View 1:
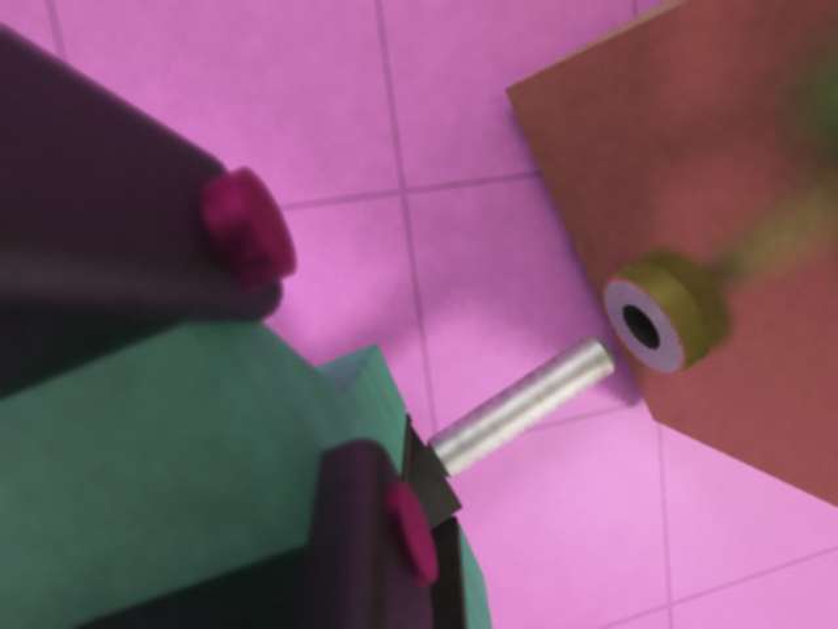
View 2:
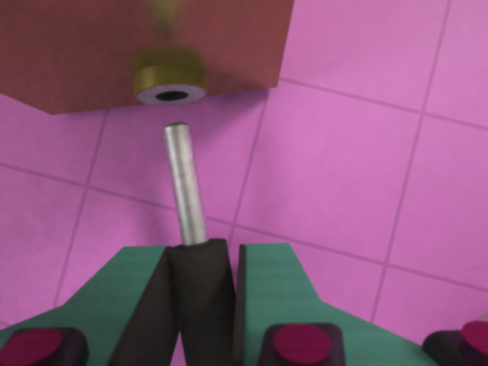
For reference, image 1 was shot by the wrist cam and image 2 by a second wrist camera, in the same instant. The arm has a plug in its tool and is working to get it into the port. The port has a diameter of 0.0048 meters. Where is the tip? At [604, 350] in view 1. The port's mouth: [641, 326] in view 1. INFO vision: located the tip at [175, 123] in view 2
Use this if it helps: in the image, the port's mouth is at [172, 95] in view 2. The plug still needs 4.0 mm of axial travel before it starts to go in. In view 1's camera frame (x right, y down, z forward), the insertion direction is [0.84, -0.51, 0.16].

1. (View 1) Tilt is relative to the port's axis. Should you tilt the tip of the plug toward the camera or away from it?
away
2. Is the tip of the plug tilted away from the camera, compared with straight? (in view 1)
No
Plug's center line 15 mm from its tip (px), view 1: [463, 443]
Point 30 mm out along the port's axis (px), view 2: [194, 304]
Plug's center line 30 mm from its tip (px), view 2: [210, 324]
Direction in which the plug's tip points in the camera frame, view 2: [-0.16, -0.99, -0.05]
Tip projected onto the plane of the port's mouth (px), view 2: [172, 96]
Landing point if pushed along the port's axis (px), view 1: [640, 326]
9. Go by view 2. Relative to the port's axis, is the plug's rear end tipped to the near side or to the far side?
Far side
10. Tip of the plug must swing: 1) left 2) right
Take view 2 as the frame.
2
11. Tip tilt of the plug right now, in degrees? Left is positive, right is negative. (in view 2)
+4°
